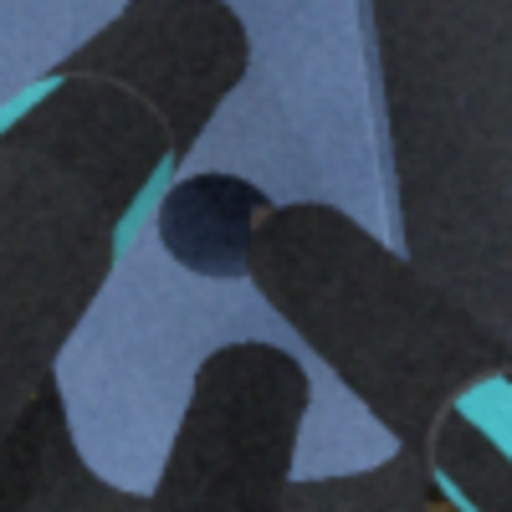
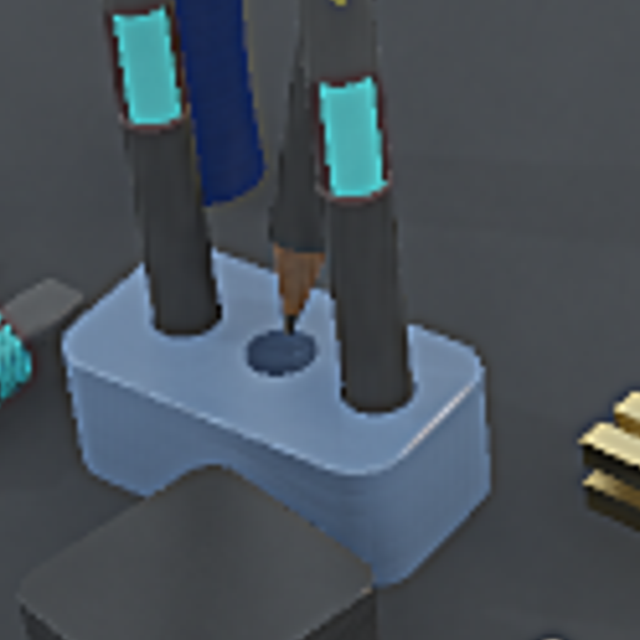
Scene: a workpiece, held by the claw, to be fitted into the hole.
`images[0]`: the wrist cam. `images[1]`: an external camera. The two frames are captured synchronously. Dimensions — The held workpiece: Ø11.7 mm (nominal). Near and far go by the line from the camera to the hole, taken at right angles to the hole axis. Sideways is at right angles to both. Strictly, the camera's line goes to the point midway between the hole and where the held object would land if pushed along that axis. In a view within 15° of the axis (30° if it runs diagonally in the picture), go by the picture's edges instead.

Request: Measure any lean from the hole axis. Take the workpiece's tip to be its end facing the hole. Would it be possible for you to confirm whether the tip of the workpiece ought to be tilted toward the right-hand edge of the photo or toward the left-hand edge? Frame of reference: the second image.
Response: It ought to be tilted toward the right-hand edge.

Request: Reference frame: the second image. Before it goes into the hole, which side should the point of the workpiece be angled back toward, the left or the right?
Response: It should be angled back toward the right.

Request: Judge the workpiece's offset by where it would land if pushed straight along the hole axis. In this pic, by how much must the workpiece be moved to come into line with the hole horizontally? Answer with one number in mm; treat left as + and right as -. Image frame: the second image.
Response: +1.6 mm

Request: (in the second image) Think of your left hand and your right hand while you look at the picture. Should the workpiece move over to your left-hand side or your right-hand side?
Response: It should move over to the left-hand side.

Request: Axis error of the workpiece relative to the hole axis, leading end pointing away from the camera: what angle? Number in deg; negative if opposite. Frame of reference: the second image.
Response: -15.5

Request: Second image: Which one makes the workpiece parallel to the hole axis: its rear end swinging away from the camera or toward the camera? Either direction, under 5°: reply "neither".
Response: toward

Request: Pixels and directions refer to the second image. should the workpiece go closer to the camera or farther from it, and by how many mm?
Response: closer to the camera, 4.2 mm

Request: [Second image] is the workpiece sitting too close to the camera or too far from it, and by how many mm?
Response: too far from the camera, 4.2 mm
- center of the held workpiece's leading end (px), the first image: [258, 211]
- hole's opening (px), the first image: [220, 226]
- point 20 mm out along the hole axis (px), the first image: [190, 288]
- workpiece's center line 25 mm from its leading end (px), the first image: [332, 279]
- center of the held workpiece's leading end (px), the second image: [288, 333]
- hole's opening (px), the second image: [280, 352]
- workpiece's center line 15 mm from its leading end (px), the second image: [300, 251]
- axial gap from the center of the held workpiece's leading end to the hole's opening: 0.3 mm
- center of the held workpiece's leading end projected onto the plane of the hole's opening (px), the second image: [288, 335]
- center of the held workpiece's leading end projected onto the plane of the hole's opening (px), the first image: [259, 210]
